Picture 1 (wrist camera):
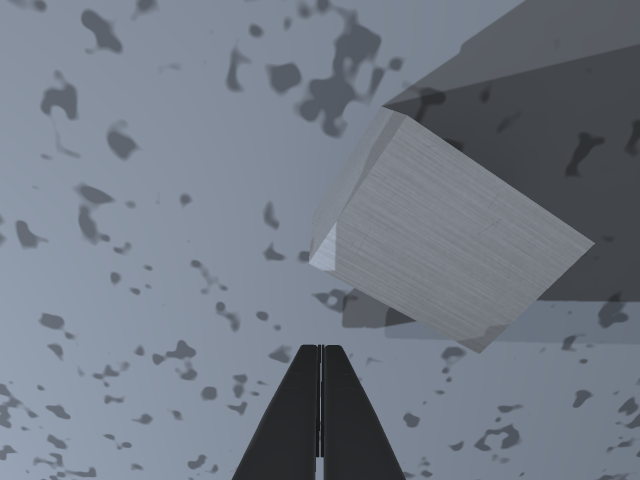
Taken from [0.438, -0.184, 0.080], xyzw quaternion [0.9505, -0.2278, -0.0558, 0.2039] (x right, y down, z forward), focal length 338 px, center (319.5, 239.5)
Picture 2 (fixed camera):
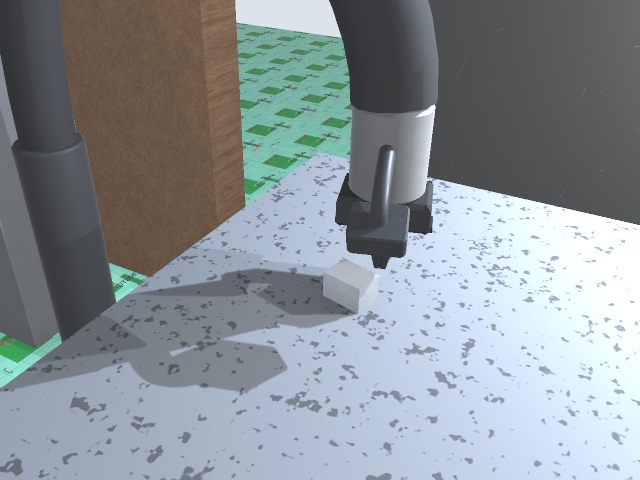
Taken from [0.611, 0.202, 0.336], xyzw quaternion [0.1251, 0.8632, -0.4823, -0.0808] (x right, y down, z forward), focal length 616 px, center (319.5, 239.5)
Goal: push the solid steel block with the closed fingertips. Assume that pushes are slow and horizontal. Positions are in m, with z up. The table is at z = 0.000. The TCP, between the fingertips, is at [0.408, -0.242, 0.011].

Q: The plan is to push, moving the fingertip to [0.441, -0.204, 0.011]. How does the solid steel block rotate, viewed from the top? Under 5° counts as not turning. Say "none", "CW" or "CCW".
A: CW

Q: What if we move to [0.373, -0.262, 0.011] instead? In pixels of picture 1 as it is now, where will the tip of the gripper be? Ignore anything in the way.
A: [247, 441]

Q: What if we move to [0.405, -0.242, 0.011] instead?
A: [312, 361]
